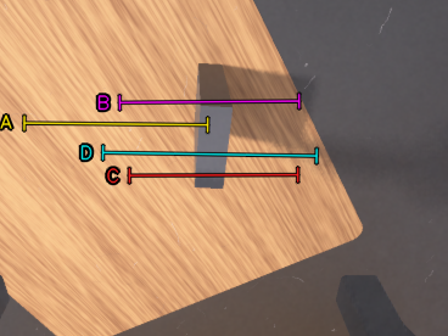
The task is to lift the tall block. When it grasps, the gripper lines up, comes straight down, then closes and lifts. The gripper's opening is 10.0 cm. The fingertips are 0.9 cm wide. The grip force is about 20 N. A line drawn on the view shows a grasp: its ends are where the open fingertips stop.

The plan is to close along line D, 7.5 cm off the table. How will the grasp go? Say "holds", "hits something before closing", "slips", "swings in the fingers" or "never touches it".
never touches it
